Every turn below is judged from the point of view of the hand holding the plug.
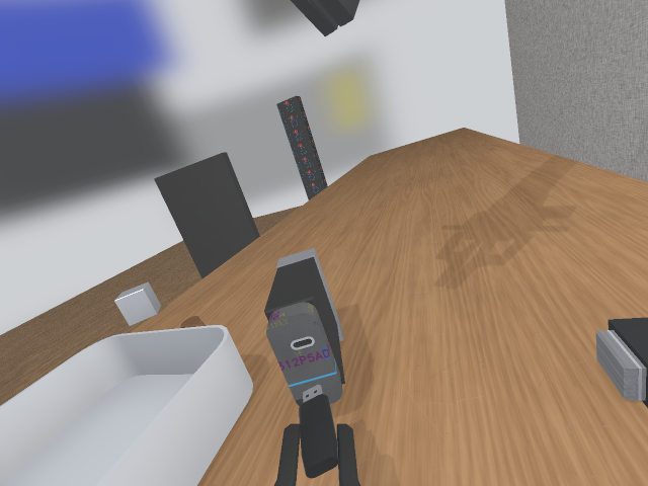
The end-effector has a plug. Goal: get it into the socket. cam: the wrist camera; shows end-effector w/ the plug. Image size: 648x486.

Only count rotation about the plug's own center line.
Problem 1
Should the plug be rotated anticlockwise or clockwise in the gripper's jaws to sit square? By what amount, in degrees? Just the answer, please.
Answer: 27° clockwise
